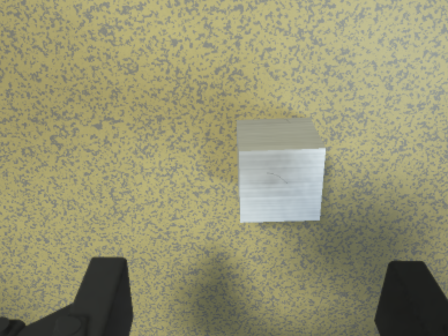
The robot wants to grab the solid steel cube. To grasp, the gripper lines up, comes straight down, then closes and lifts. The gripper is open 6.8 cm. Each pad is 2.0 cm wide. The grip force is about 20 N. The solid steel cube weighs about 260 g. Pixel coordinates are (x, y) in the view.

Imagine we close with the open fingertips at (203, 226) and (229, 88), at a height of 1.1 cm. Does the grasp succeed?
No.
